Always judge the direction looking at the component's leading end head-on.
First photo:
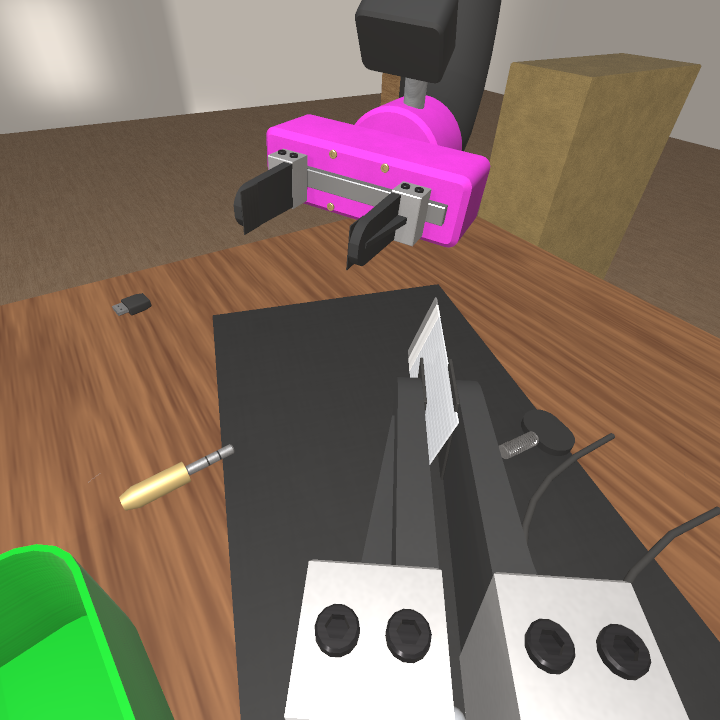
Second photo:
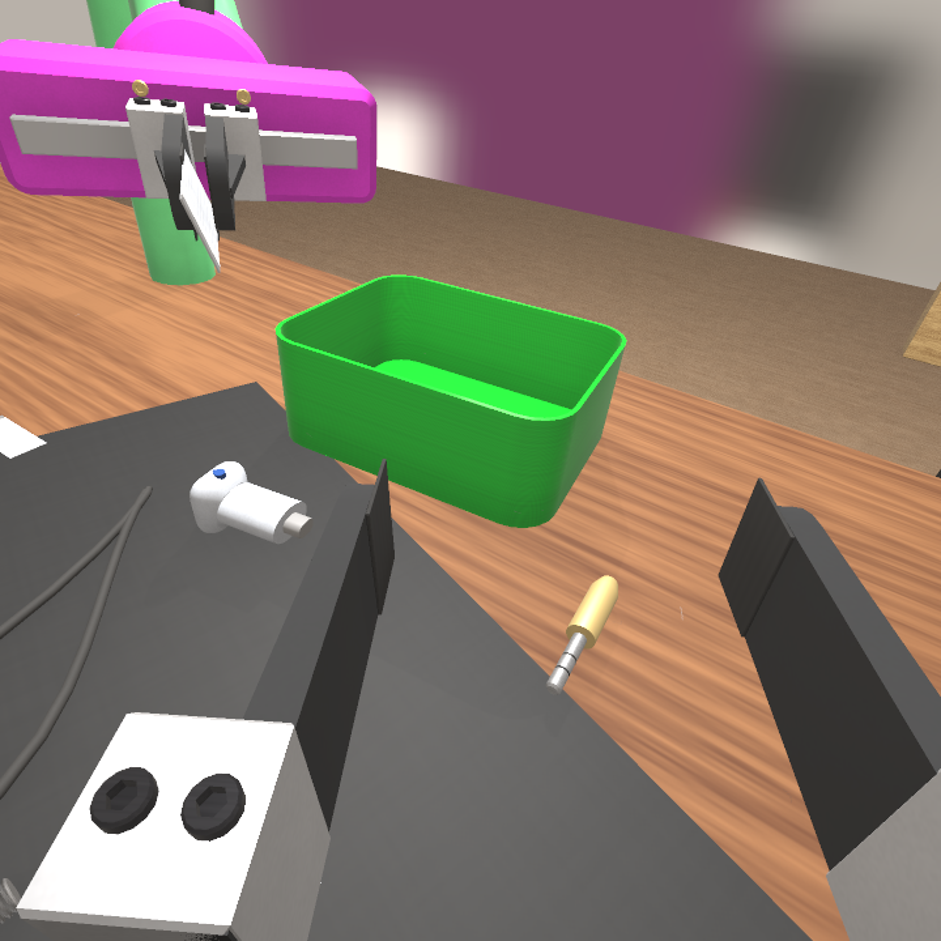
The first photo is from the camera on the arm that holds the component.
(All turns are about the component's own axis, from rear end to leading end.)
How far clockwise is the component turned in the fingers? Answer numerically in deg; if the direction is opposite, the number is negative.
-18
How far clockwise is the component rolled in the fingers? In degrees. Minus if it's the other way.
-18
